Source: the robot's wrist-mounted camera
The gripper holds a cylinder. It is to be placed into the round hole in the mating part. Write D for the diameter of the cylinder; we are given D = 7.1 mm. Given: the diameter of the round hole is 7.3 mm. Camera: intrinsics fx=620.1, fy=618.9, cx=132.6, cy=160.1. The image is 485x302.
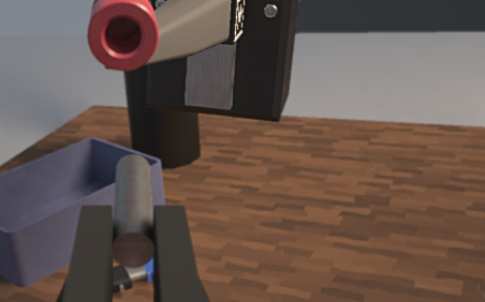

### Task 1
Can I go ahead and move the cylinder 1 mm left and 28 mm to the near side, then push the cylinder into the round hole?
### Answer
Yes. It's already straight, so go ahead.
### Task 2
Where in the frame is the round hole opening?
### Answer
(123, 36)
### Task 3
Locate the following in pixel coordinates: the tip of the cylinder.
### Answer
(133, 169)
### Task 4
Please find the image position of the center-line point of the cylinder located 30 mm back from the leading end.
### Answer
(133, 250)
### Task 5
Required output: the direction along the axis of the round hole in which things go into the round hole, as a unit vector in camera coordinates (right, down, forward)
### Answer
[-0.02, -0.41, 0.91]
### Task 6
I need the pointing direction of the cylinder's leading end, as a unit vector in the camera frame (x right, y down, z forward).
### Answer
[0.00, -0.43, 0.90]
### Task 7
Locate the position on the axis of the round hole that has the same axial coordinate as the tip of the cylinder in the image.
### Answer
(123, 39)
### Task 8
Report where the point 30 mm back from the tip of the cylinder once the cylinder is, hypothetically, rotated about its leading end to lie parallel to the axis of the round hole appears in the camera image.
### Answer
(137, 247)
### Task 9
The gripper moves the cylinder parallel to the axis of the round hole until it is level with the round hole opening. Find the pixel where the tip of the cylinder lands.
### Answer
(132, 165)
